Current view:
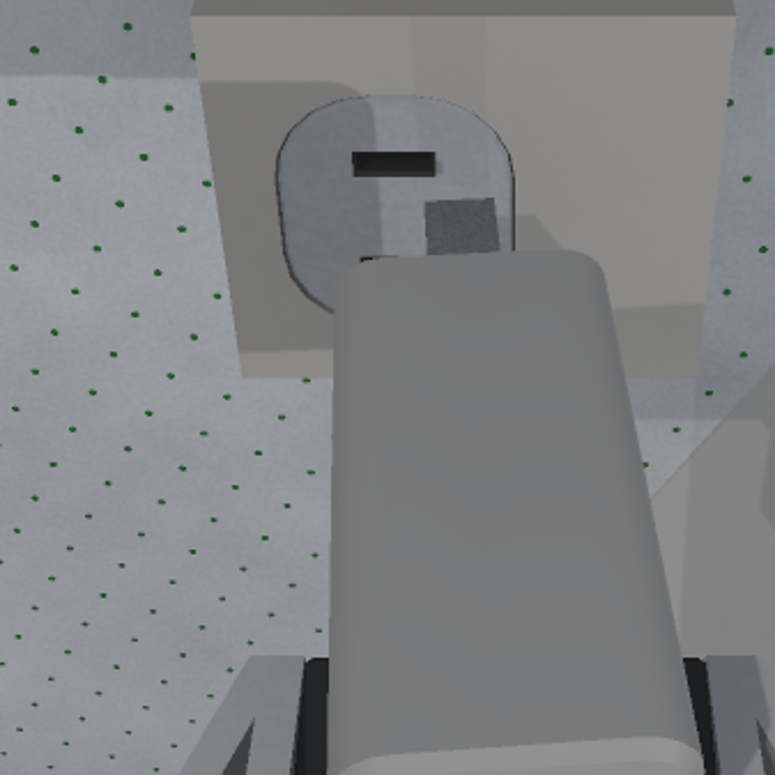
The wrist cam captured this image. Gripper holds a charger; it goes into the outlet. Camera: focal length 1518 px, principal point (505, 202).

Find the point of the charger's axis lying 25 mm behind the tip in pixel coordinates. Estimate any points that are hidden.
(477, 456)

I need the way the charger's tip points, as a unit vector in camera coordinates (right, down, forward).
[-0.08, -0.61, 0.79]

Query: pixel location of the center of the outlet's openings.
(397, 217)

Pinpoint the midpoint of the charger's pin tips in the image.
(460, 257)

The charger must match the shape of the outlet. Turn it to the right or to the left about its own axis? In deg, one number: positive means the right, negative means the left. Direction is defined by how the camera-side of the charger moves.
0

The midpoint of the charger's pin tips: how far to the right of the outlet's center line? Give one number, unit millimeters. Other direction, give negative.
6.2

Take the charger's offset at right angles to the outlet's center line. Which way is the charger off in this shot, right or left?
It's off to the right.

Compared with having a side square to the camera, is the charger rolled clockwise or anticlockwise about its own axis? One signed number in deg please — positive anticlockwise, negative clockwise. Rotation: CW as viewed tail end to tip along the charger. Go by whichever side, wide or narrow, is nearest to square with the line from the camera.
-3

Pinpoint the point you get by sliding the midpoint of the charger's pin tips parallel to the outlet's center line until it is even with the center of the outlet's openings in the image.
(461, 219)

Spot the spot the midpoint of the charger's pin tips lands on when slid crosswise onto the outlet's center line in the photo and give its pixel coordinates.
(393, 256)

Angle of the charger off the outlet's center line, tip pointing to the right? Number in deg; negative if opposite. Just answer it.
-5

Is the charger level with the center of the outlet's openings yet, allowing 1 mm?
No
